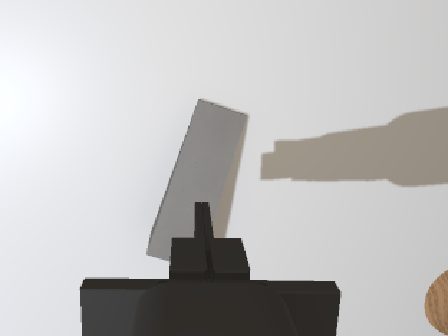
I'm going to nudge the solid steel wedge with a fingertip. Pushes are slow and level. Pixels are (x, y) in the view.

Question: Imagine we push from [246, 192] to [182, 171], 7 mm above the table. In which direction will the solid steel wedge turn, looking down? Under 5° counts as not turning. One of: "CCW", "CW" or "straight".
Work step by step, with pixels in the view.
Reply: In the view, it goes mostly left.
The center of mass is at [190, 198].
The push's line passes above the center of mass.
Pushing left, above the center of mass, turns it counterclockwise.
Answer: CCW
